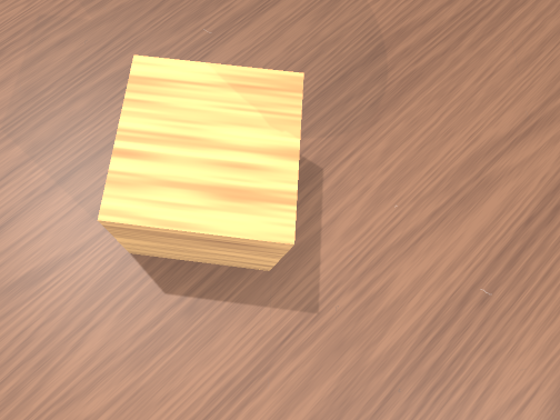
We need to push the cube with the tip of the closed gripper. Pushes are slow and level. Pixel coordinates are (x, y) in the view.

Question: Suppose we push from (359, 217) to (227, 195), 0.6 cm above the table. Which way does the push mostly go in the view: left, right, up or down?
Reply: left

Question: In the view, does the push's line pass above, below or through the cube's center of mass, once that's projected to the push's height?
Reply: Through it

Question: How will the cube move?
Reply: It slides along with almost no turn.
